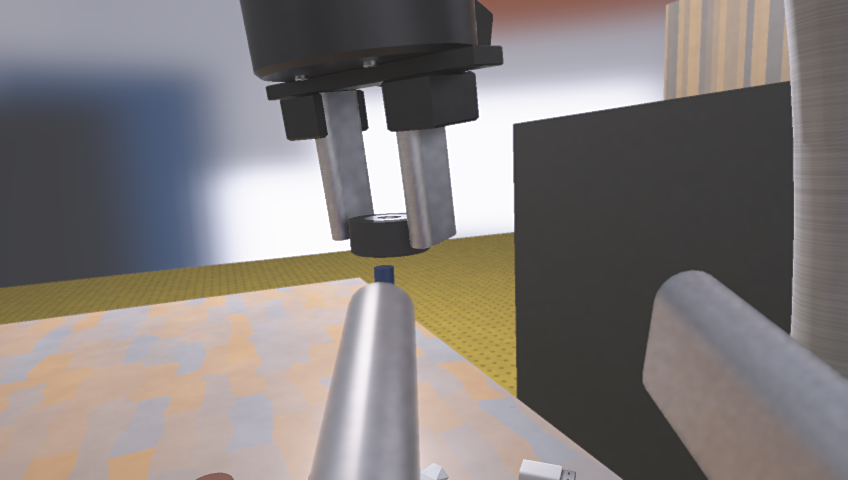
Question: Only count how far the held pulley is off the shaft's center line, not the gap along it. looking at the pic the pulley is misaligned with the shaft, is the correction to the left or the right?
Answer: to the left
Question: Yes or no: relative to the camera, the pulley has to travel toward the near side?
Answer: Yes
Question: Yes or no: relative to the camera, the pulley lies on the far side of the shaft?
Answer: Yes
